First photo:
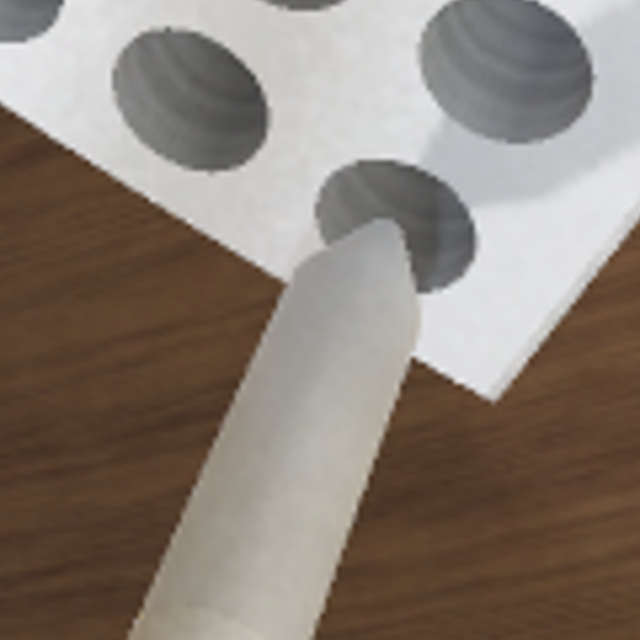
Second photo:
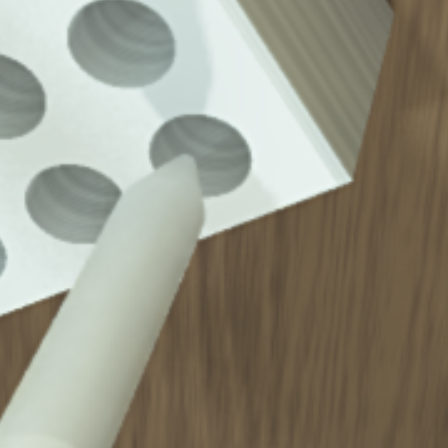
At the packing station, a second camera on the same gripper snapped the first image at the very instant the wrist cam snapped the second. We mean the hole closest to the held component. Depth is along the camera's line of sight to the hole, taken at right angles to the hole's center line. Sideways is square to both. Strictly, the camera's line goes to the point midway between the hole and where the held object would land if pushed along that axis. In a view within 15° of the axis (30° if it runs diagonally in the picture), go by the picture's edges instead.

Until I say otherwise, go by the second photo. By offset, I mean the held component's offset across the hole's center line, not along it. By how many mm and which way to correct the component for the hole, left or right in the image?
1.2 mm right
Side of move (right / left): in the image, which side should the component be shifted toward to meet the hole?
Right
